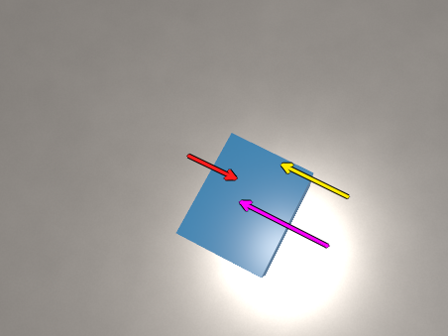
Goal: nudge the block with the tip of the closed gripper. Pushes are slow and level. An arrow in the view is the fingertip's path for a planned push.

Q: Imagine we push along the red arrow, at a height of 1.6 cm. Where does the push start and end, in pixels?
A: From [188, 155] to [234, 178]

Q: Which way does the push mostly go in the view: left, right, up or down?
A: right

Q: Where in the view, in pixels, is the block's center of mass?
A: [249, 207]

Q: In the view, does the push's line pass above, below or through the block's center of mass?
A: Above it

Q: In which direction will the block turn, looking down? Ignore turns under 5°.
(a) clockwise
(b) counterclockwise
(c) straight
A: a
